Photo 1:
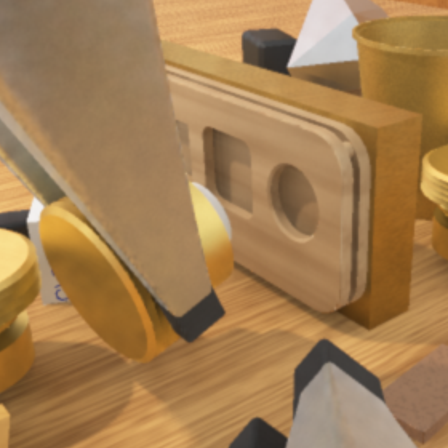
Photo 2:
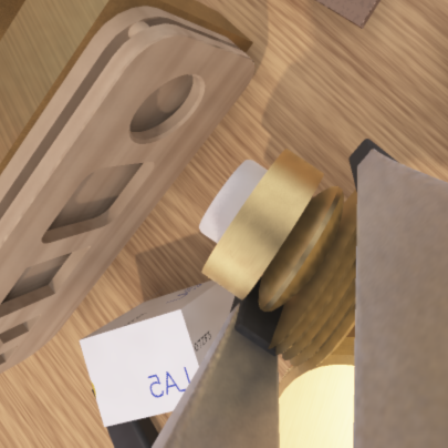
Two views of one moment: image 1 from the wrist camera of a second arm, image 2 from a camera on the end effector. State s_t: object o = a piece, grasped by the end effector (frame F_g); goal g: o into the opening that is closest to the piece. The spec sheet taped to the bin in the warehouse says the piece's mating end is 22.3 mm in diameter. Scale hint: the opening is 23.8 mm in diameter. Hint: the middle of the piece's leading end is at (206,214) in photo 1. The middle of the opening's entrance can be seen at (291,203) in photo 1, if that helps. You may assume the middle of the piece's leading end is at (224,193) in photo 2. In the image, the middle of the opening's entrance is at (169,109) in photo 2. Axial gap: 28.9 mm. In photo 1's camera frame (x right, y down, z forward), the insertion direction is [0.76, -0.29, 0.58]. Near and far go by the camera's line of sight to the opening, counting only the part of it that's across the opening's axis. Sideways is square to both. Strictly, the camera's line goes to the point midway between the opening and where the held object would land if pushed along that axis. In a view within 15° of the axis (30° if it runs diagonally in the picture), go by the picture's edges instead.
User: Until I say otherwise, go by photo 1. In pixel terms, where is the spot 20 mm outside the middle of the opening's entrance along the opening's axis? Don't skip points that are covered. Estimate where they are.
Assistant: (240,221)
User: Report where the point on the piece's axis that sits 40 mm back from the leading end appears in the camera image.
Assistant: (92,288)
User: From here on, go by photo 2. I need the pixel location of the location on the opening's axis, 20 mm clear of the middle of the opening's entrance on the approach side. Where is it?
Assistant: (217,157)
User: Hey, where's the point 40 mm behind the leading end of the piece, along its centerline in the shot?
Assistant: (352,279)
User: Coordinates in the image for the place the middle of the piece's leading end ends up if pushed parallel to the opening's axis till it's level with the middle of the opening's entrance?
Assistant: (153,121)
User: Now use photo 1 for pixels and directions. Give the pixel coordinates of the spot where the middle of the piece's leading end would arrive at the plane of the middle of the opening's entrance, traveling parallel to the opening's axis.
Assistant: (283,189)
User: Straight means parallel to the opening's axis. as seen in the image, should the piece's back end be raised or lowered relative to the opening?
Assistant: it should be raised.
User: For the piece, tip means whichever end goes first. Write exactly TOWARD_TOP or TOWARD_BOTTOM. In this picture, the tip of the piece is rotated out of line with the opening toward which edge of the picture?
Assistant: TOWARD_TOP
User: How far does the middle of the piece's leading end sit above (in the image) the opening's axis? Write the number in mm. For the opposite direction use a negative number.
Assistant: 5
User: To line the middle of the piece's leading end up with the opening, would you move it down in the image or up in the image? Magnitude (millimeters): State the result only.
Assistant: Down, 5 mm
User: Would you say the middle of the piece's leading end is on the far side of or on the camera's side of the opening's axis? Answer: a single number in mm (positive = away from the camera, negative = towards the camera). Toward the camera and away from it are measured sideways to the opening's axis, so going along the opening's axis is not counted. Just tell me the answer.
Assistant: 2
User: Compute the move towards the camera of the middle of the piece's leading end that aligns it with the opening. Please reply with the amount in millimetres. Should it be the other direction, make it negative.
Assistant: 2
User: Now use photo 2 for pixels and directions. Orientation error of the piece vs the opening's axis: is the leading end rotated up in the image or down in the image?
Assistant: Down
